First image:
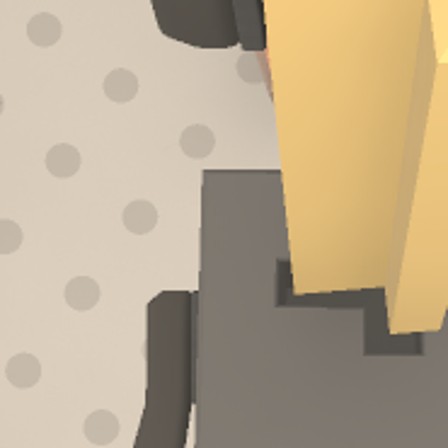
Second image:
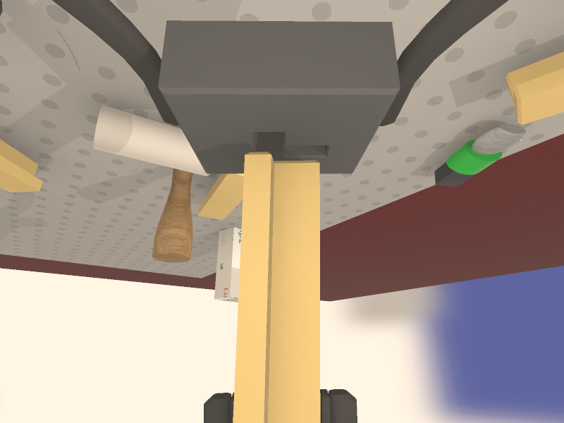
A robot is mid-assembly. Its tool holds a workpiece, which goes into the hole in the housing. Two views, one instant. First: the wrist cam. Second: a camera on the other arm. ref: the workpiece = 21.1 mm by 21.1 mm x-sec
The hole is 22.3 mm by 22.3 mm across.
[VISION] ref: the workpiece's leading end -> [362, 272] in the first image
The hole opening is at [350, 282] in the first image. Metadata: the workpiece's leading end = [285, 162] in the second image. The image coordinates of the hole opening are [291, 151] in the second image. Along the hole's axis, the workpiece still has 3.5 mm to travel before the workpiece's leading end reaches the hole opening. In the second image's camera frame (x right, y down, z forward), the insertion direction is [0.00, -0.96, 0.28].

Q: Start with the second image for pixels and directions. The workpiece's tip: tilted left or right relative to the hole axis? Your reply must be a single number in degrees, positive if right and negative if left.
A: 1
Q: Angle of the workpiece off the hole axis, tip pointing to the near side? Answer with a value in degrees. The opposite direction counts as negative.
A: 6
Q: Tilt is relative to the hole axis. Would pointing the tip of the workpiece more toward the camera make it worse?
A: Yes
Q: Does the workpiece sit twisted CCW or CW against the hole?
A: It sits twisted 6° CCW.
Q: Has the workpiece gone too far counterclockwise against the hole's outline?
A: Yes
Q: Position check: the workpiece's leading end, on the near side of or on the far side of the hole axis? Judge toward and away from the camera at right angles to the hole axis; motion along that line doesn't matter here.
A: far side
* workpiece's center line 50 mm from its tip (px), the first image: [374, 114]
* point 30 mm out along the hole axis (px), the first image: [348, 227]
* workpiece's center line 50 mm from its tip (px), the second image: [282, 331]
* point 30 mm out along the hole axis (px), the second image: [292, 246]
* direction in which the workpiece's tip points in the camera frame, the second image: [0.02, -0.98, 0.18]
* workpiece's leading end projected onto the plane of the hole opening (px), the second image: [285, 152]
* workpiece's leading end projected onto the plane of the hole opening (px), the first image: [362, 277]
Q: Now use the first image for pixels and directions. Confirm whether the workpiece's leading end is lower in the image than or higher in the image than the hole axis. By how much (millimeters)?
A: higher, 0.8 mm
